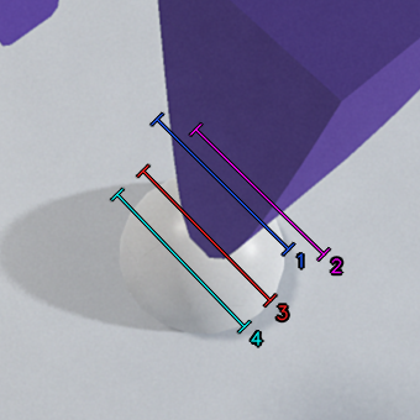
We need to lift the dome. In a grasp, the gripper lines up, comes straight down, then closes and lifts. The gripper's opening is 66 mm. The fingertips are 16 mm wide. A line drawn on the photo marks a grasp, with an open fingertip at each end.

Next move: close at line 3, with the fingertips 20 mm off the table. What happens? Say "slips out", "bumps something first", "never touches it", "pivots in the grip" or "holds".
slips out
